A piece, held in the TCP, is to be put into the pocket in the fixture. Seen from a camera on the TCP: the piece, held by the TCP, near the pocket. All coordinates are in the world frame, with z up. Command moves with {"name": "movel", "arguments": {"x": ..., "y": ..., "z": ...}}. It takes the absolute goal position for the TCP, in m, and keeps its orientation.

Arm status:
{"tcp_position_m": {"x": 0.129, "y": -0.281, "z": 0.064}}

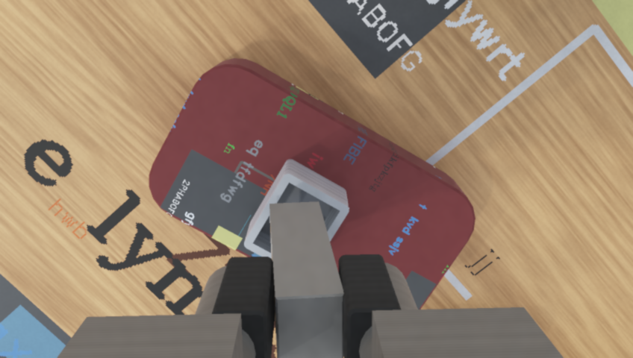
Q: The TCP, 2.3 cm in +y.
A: {"name": "movel", "arguments": {"x": 0.129, "y": -0.258, "z": 0.064}}
